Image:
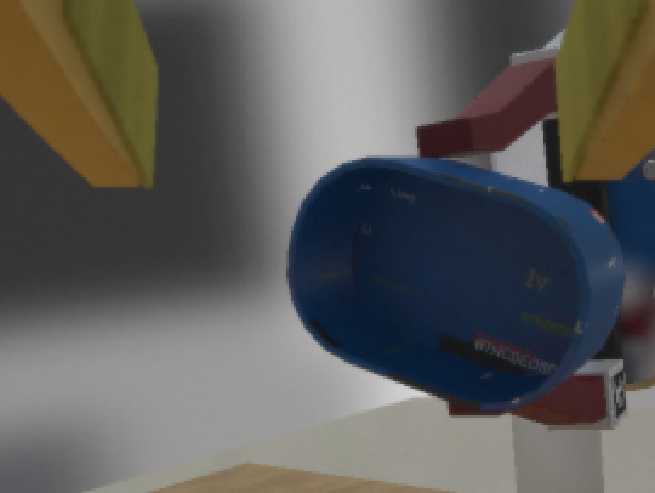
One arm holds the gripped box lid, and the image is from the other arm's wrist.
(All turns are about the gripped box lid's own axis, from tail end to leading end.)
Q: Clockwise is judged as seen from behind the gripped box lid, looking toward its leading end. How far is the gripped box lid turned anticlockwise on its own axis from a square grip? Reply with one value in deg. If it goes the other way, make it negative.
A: 23

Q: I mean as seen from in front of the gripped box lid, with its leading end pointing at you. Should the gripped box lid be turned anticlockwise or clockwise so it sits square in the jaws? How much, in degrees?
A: 23 degrees anticlockwise

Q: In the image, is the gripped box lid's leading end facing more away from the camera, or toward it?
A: toward

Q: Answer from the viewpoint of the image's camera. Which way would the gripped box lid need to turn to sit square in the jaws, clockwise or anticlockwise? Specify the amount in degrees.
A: 23 degrees anticlockwise
